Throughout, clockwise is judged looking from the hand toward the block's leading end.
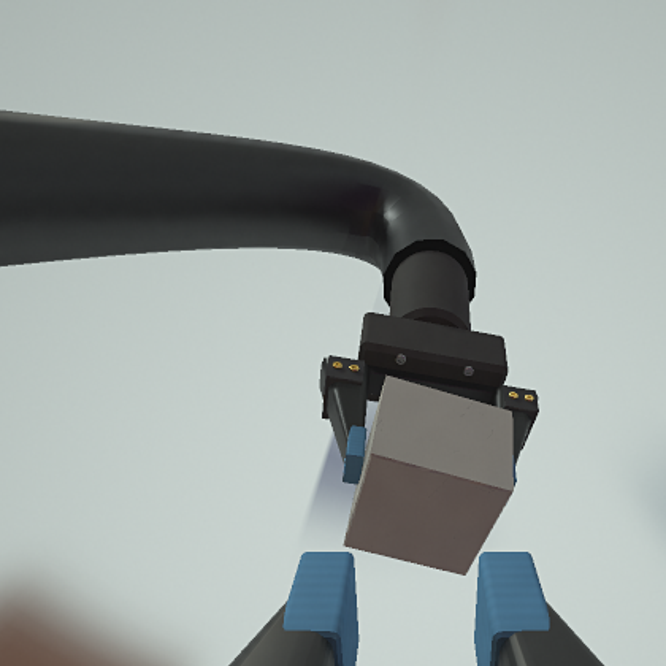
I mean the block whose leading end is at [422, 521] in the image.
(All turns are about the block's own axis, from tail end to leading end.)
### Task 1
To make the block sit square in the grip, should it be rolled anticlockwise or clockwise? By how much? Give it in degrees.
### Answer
4° clockwise

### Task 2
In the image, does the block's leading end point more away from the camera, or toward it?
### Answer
Toward
